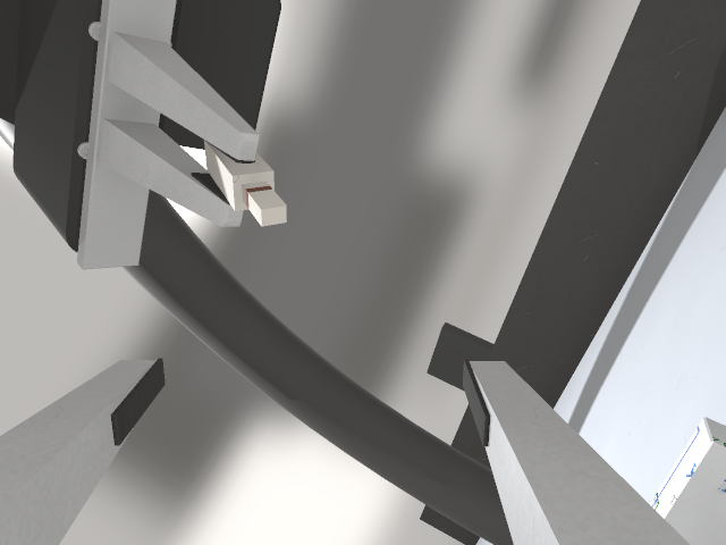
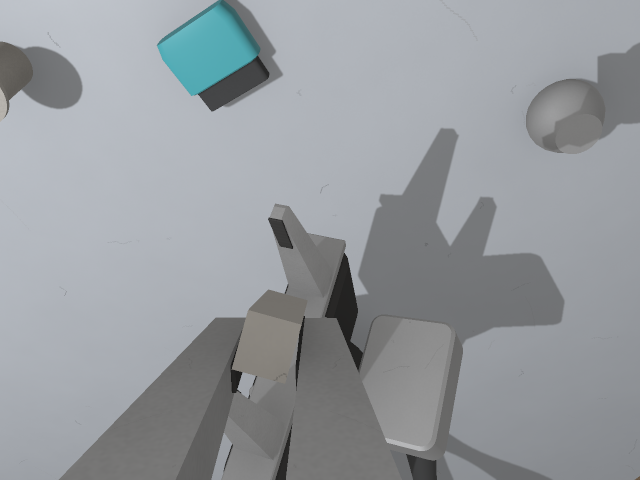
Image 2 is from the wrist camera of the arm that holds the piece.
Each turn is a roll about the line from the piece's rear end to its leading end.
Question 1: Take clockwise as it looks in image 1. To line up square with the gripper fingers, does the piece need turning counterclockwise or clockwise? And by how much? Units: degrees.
clockwise, 15°

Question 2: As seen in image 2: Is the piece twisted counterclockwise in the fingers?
no

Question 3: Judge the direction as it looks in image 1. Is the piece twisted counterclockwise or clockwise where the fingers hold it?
counterclockwise

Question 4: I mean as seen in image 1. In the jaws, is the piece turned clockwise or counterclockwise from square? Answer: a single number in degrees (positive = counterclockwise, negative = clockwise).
+15
